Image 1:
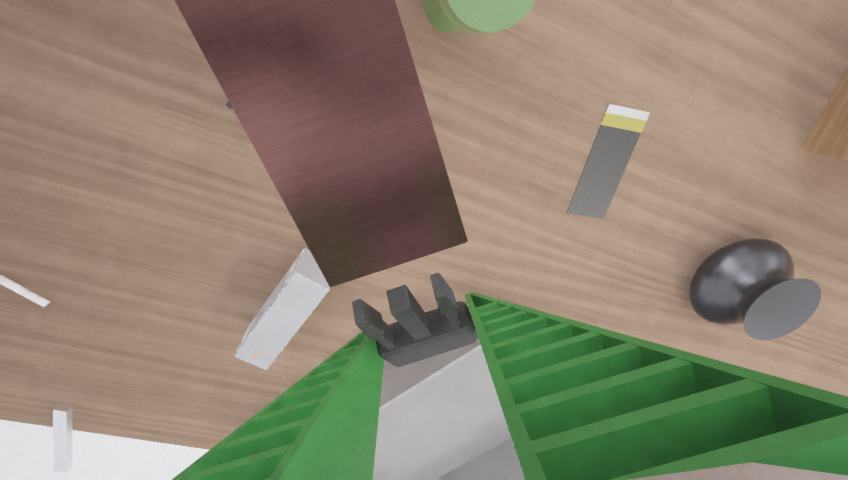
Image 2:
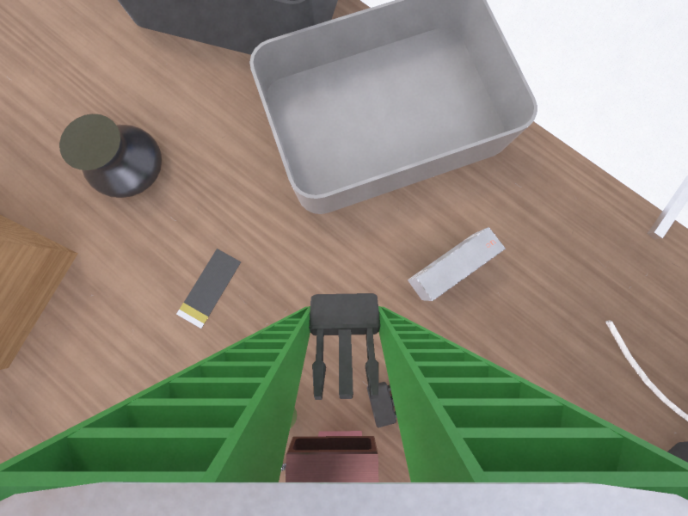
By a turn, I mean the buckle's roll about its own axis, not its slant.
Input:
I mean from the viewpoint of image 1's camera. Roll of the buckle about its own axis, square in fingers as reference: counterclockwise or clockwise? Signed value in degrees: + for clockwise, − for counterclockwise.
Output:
0
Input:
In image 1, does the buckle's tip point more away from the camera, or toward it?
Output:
toward
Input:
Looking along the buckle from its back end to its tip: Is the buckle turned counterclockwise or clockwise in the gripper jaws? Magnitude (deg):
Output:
0 degrees
